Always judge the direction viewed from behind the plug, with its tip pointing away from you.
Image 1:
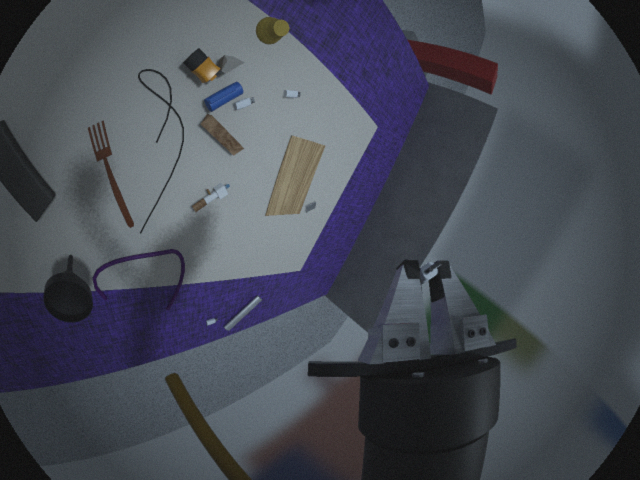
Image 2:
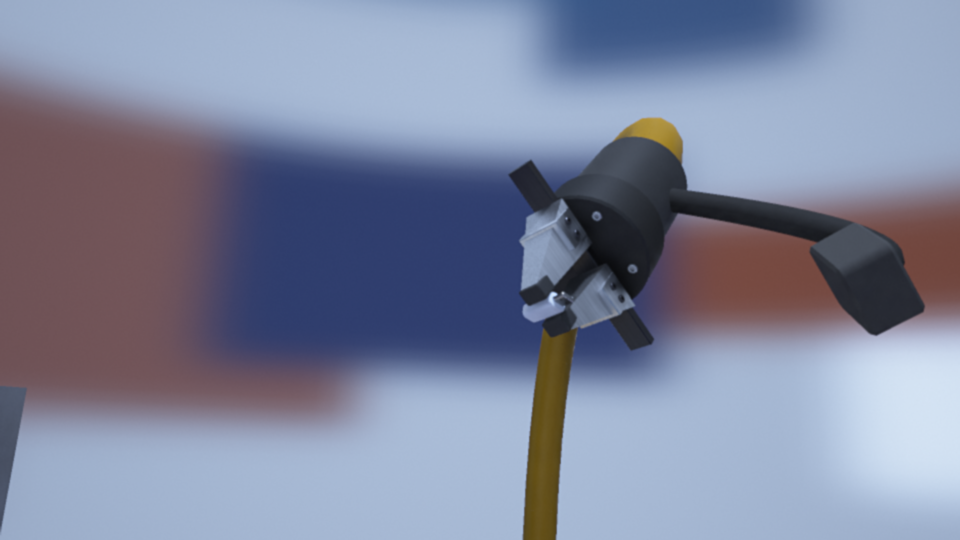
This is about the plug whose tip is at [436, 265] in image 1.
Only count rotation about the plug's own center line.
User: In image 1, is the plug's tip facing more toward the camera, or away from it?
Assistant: Toward

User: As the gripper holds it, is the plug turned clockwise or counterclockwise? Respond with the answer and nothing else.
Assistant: Clockwise

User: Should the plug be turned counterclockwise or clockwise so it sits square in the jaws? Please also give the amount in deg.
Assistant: Counterclockwise, 28.1°
